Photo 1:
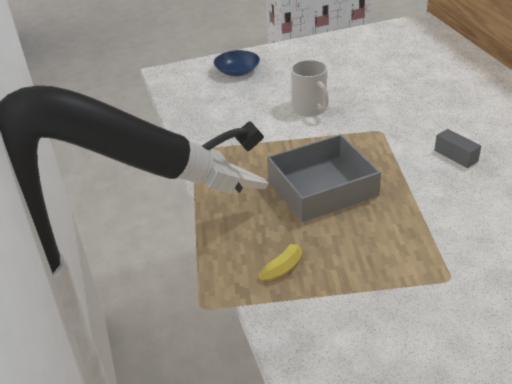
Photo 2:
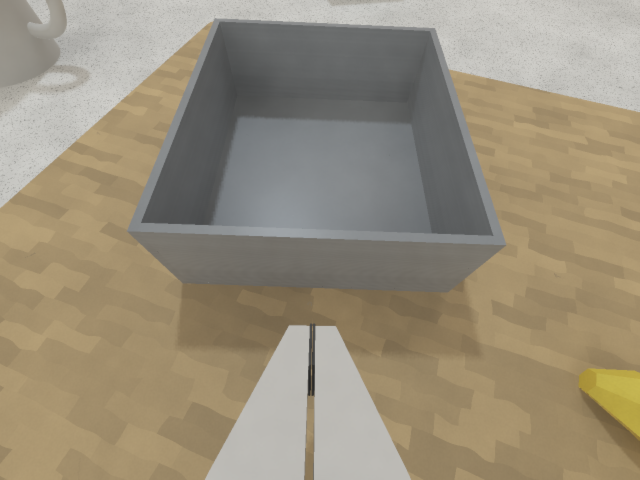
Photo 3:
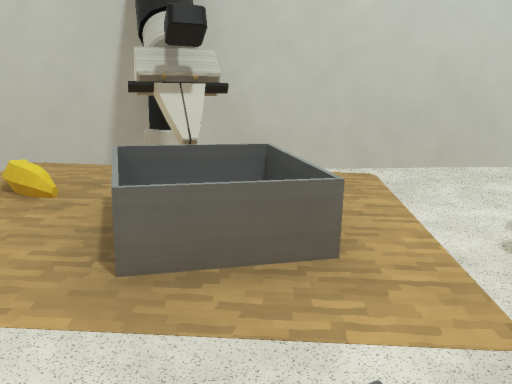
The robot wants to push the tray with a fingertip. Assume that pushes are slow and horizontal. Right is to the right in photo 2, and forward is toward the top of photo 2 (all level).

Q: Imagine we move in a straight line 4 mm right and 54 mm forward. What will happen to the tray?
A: It slides along with almost no turn.
